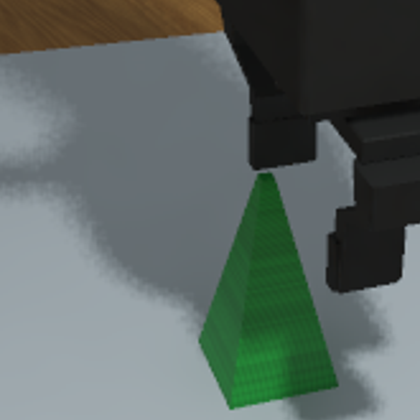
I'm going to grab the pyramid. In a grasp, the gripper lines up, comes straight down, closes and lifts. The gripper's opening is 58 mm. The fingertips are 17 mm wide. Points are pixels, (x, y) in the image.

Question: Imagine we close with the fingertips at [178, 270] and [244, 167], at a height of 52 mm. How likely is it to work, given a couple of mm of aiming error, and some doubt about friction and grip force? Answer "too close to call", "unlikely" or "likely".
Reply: unlikely
